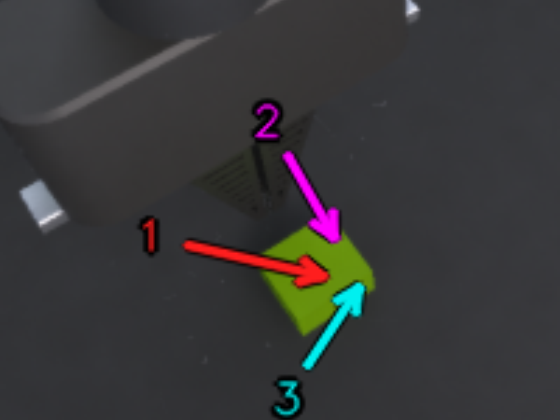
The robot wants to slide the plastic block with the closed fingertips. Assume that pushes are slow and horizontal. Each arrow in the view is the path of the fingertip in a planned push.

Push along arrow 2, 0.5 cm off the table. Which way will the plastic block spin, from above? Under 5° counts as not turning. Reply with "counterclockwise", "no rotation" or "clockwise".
clockwise

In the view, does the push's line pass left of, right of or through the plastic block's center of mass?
Right of it

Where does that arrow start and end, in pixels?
From [288, 155] to [334, 237]
